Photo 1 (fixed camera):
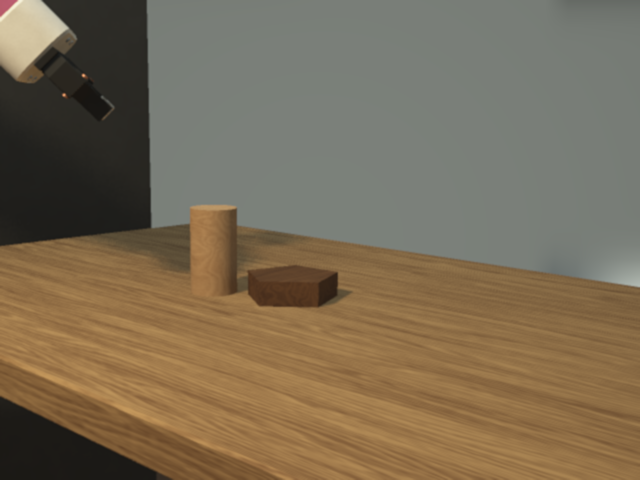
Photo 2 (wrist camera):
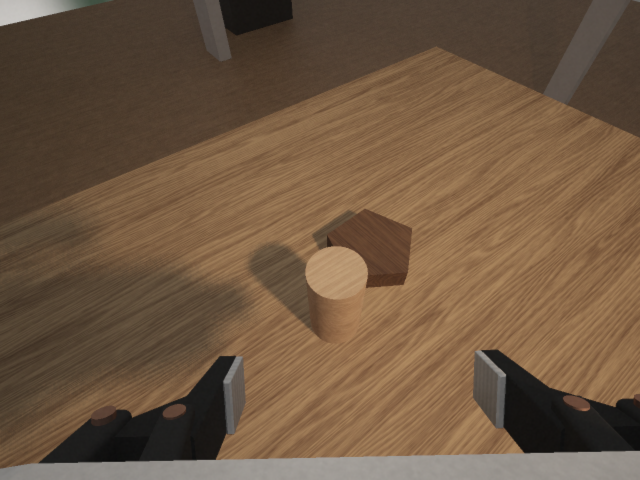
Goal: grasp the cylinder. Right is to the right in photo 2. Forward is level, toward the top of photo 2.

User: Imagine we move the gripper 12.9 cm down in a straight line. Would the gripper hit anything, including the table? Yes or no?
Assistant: No
